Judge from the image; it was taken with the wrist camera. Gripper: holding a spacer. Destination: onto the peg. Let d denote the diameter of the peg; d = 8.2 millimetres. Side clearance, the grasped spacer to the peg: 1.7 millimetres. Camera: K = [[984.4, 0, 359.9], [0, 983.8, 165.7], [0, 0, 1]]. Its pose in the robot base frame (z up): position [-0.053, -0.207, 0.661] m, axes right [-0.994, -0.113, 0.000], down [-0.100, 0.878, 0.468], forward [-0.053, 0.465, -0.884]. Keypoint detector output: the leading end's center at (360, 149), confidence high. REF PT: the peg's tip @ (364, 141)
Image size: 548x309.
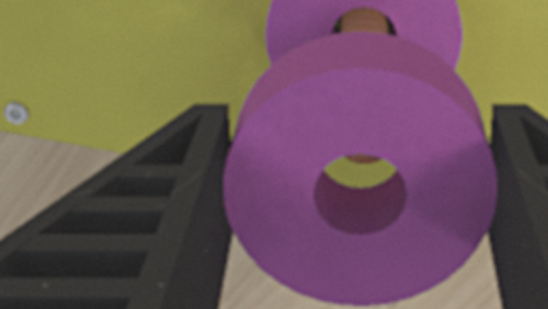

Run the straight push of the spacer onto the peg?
Yes. It's lined up and straight, so slide it straight on.
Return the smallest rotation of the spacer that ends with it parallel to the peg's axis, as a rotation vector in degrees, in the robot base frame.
[0, 0, 0]
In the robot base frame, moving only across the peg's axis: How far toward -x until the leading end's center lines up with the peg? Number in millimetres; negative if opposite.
+1
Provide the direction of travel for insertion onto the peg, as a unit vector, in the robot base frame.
[0.00, 0.00, -1.00]
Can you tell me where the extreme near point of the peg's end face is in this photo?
(364, 121)
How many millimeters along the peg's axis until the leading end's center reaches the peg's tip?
2 mm
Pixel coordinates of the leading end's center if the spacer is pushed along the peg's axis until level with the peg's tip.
(360, 144)
